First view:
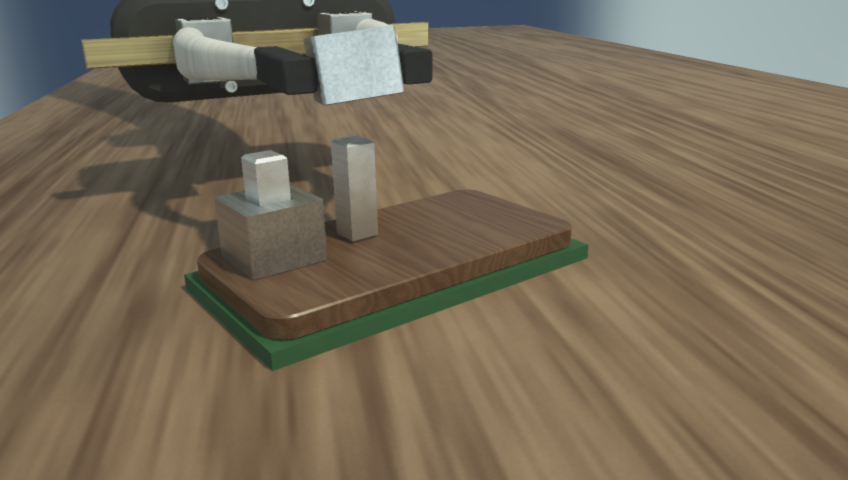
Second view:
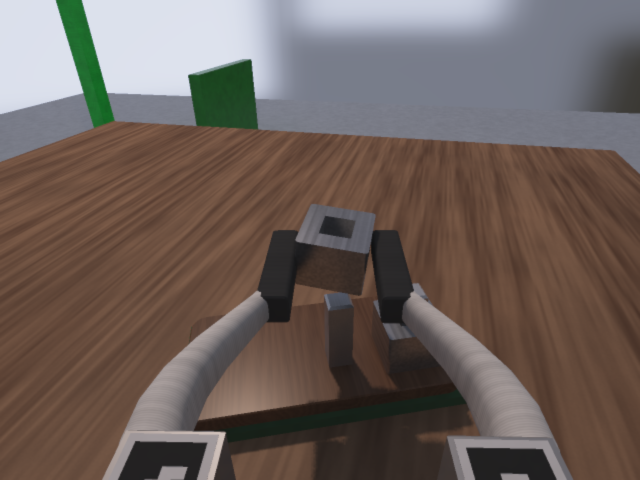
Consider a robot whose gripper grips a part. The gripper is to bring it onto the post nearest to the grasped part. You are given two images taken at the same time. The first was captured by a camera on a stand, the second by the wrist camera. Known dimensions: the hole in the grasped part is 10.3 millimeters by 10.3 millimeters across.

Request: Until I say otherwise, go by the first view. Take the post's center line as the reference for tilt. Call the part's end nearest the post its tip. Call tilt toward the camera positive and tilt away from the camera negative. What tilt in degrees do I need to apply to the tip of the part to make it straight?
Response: -5°

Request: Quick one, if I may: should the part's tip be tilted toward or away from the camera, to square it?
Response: Away

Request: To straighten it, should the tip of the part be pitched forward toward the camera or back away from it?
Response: The tip should be pitched back away from the camera.

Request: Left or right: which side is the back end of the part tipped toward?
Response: Left

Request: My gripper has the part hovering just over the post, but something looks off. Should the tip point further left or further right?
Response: Further left.

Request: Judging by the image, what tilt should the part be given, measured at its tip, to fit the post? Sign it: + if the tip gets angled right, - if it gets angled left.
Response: -6°

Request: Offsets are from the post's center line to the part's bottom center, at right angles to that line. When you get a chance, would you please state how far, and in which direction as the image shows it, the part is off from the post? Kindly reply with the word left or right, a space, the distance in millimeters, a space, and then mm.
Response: right 2.3 mm

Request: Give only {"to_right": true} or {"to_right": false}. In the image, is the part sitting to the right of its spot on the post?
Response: {"to_right": true}

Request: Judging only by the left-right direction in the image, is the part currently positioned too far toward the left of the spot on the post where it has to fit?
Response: No
